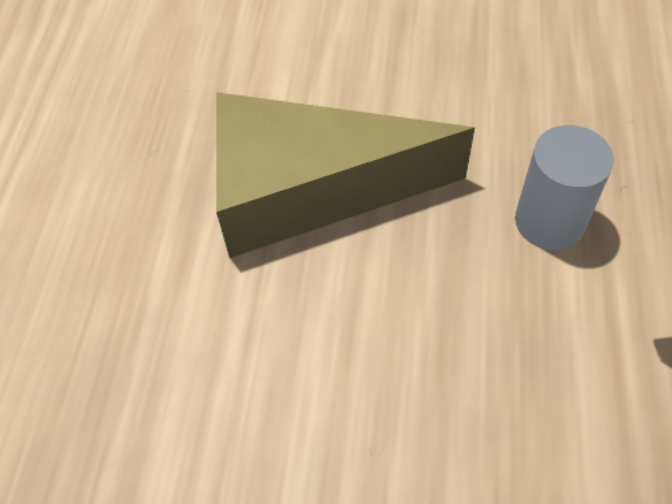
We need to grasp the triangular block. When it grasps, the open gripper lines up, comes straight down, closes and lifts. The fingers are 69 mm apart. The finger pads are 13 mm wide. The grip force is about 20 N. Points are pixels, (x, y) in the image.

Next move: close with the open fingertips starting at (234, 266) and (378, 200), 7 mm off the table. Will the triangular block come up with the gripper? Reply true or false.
false
